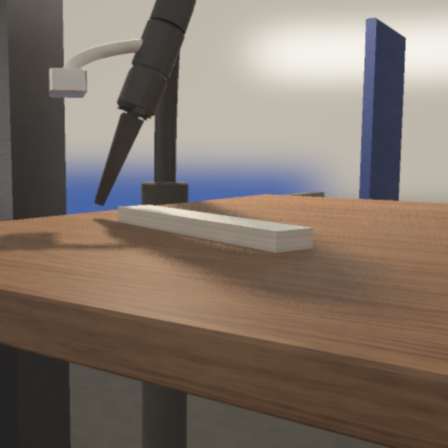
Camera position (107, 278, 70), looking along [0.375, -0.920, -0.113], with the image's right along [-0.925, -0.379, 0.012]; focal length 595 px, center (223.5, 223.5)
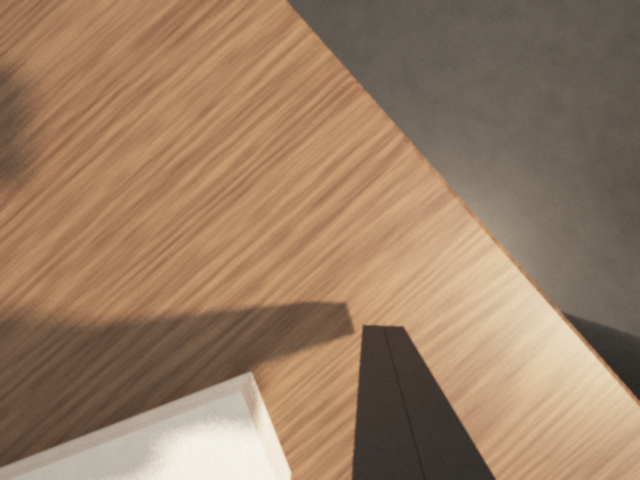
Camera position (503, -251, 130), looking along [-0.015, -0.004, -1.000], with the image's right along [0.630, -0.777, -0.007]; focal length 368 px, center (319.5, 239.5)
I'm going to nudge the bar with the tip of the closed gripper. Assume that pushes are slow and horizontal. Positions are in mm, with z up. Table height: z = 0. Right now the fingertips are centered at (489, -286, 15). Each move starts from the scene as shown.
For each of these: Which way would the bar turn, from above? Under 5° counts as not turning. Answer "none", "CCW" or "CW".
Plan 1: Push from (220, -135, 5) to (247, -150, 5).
none
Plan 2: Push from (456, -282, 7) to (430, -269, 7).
none
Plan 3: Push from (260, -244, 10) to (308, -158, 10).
CW
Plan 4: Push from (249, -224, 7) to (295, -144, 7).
CW
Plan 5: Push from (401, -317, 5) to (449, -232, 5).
CCW
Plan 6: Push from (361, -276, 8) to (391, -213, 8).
CCW
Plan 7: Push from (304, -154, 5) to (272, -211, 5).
CCW
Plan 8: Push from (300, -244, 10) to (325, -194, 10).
CW
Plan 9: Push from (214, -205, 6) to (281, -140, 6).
CW
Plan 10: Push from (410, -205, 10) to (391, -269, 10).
CW
